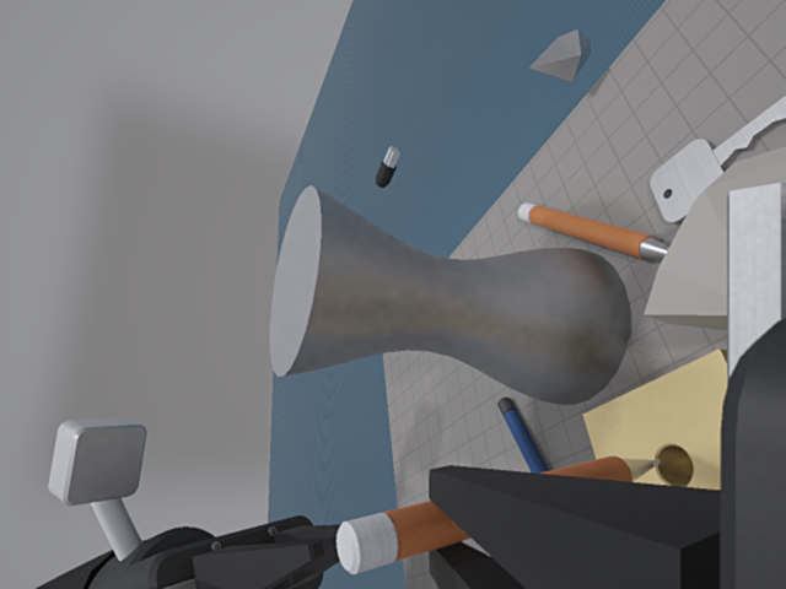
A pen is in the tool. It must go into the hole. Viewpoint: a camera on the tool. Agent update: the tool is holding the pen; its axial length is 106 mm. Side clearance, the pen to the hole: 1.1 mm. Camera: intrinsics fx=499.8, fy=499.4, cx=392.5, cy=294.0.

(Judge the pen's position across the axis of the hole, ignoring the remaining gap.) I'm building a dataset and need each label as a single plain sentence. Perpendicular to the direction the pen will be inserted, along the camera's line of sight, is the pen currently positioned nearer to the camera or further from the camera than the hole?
It is positioned further from the camera.
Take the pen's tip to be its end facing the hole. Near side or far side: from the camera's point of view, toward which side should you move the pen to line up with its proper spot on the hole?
Near side
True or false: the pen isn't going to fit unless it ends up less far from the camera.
True
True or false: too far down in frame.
False
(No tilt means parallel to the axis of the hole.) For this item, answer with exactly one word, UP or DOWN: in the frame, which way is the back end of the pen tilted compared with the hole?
DOWN
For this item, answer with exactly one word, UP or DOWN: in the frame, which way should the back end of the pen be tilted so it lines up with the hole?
UP
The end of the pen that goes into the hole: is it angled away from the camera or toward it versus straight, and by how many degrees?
Away from the camera, 4°
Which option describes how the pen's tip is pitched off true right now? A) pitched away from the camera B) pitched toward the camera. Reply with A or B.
A
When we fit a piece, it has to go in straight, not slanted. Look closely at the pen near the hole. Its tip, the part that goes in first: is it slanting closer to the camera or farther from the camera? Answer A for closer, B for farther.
B
